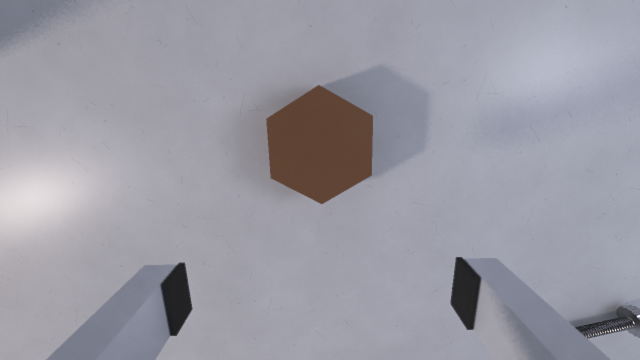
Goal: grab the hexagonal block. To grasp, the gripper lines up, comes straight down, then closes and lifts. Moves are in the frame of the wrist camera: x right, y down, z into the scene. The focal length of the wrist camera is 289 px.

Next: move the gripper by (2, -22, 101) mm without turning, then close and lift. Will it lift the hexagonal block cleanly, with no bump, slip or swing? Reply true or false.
false

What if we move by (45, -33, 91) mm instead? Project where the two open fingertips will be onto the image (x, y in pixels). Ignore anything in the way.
(312, 191) and (457, 188)

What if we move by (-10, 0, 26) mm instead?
(193, 265) and (406, 261)

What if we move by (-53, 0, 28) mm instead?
(106, 264) and (316, 260)

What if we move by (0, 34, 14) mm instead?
(204, 352) and (437, 347)
